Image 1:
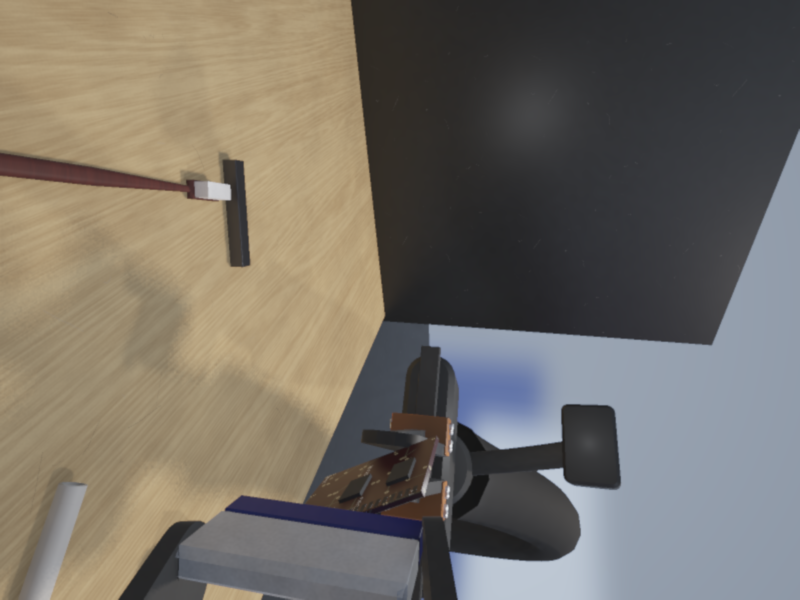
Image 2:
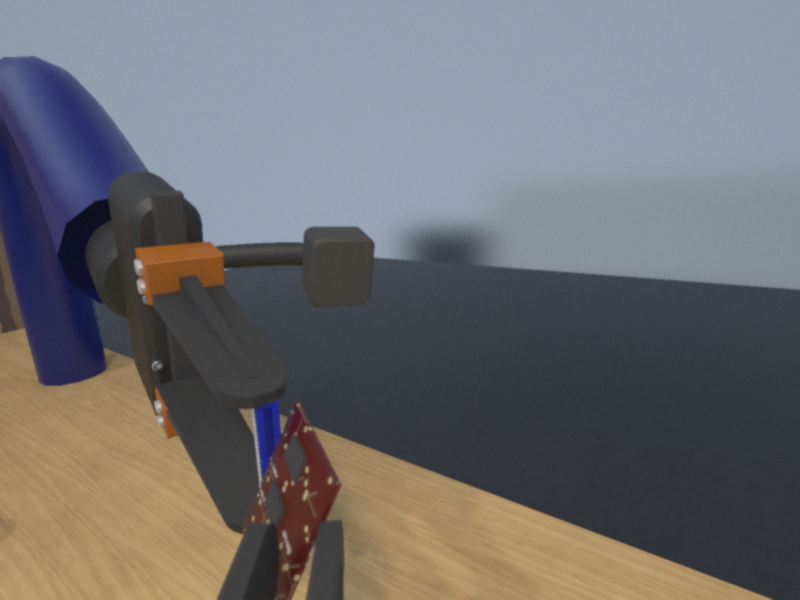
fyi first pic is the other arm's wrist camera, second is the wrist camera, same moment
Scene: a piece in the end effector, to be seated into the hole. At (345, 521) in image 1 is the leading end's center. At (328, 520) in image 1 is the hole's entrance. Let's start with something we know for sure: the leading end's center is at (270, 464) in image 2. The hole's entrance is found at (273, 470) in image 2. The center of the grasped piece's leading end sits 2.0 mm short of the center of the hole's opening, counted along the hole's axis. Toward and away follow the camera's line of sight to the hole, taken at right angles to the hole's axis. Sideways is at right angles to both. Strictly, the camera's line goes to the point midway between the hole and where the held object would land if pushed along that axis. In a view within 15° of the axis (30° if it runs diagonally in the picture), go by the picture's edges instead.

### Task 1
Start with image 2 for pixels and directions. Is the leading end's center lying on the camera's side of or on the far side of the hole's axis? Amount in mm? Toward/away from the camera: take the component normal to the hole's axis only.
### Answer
camera's side, 3.7 mm

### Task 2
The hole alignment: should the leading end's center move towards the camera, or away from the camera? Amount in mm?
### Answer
away, 3.7 mm

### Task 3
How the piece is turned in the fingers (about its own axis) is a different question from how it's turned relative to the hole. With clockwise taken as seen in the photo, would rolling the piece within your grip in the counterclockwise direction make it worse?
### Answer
No

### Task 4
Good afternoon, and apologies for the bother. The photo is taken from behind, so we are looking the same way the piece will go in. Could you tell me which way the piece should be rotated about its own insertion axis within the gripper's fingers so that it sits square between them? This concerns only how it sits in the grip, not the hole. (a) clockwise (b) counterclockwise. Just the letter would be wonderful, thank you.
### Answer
b

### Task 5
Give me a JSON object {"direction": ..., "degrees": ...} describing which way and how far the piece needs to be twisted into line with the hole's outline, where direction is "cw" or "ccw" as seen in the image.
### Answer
{"direction": "ccw", "degrees": 26}

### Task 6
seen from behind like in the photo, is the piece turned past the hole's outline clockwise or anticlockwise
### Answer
clockwise

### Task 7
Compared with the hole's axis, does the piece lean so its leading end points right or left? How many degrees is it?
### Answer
left, 2°

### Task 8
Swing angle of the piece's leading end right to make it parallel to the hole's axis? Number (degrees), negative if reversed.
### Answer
+2

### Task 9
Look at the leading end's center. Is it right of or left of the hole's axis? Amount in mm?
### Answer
left, 0.3 mm

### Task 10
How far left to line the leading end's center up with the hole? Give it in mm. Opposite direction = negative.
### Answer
-0.3
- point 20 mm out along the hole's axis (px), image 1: (353, 485)
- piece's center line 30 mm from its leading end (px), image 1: (375, 469)
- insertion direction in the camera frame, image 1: [-0.19, -0.01, -0.98]
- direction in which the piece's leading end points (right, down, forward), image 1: [-0.18, 0.03, -0.98]
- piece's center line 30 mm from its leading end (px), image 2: (293, 541)
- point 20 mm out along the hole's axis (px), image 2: (284, 517)
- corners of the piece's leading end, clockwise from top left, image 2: (294, 401), (299, 402), (247, 524), (242, 524)
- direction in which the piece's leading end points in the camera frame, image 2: [-0.43, -0.26, 0.86]
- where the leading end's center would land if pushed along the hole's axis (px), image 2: (269, 460)
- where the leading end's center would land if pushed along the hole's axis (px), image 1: (343, 525)
